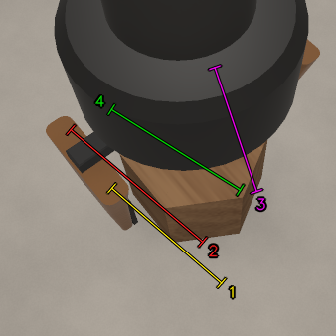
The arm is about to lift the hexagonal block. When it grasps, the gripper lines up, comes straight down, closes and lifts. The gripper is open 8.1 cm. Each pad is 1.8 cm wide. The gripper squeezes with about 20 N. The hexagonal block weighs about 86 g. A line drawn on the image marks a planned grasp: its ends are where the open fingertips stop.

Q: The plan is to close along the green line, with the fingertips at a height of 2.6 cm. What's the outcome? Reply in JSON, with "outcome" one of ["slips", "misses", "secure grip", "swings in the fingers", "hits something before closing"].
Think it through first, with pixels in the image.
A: Open fingertips: [111, 109] and [240, 189]
Way in: a finger hits the hexagonal block at [252, 160].
Answer: {"outcome": "hits something before closing"}
